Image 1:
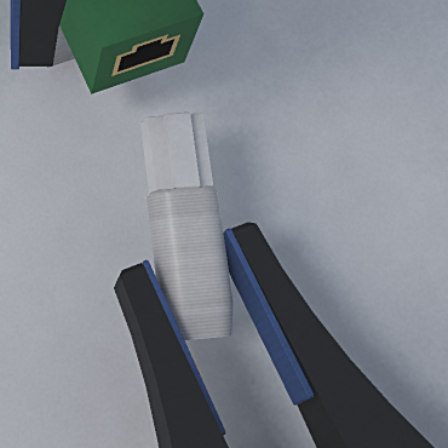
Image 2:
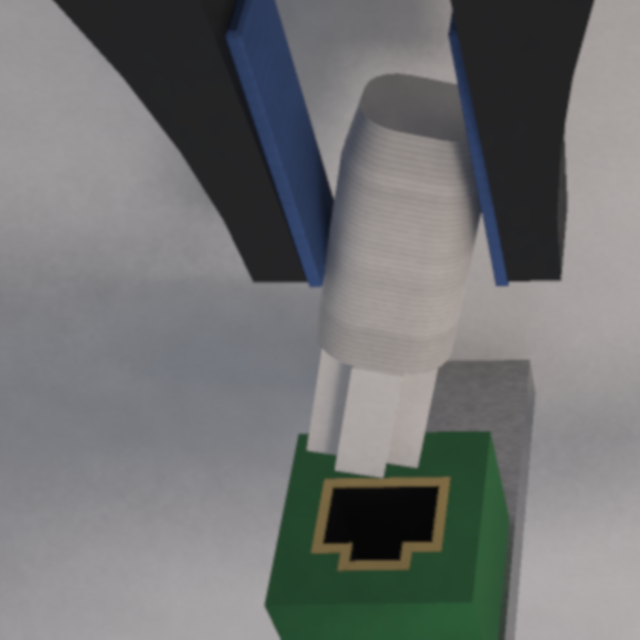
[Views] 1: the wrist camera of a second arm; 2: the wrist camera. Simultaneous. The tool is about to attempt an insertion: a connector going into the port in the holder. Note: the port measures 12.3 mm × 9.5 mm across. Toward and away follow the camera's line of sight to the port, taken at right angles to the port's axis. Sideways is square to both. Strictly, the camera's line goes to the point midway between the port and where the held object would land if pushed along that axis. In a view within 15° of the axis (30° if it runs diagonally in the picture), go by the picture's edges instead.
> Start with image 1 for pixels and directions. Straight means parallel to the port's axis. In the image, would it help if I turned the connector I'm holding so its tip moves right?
No
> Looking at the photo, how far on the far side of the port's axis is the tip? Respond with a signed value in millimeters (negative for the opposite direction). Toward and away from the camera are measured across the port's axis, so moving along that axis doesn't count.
+0.6
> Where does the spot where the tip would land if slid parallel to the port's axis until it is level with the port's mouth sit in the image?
(141, 58)
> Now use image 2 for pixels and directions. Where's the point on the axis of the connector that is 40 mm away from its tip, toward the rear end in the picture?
(421, 135)
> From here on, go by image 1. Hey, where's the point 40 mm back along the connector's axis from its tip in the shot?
(197, 319)
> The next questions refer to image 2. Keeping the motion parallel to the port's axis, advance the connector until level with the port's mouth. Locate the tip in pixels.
(389, 507)
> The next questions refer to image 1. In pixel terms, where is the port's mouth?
(145, 55)
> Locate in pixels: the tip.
(171, 117)
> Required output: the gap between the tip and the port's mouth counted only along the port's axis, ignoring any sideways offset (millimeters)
14.5 mm
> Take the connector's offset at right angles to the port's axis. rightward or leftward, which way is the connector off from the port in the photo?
leftward
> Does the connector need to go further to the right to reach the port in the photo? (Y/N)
Y
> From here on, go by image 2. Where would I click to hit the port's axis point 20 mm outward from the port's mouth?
(349, 417)
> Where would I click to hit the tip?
(366, 438)
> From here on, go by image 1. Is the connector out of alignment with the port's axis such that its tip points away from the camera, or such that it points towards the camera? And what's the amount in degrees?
towards, 8 degrees
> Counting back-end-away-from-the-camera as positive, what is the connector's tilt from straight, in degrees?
8 degrees
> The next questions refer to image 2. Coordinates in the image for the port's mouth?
(381, 514)
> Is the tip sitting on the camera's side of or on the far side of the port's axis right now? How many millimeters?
far side, 0.5 mm
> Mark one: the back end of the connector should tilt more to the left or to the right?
left
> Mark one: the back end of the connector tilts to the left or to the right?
right
